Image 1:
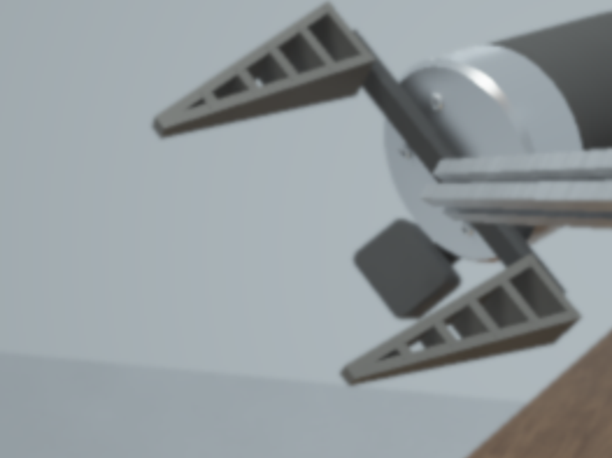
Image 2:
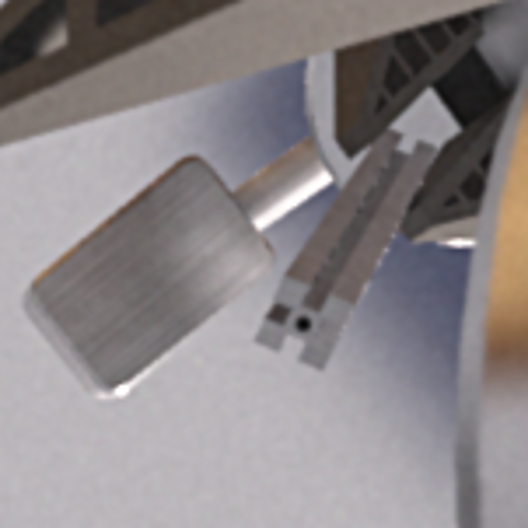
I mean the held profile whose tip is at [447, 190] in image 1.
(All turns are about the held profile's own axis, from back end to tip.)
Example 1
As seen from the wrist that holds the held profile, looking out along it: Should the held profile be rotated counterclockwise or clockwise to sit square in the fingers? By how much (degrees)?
29.7° counterclockwise
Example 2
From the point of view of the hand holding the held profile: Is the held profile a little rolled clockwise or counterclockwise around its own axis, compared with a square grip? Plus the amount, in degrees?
29.7° clockwise
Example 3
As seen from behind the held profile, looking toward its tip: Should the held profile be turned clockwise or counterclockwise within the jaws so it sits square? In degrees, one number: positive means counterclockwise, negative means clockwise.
29.7
